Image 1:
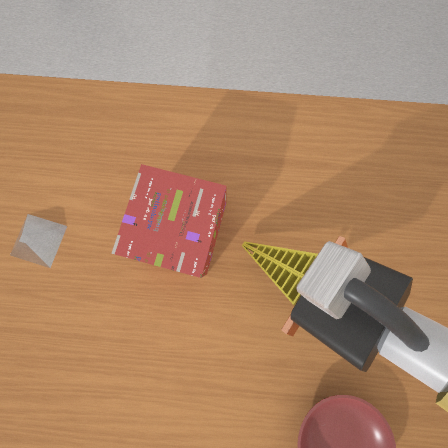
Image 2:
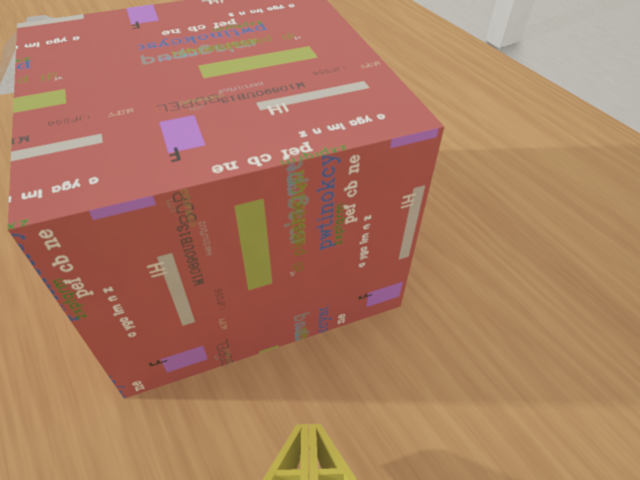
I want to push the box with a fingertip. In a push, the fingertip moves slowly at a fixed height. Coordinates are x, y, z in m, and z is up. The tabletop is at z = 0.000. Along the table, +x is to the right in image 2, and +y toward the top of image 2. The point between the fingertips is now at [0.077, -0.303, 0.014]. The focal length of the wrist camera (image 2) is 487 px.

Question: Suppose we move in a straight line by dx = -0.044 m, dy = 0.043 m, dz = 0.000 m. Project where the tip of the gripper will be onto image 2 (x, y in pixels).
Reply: [168, 296]

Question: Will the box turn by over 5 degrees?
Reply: Yes
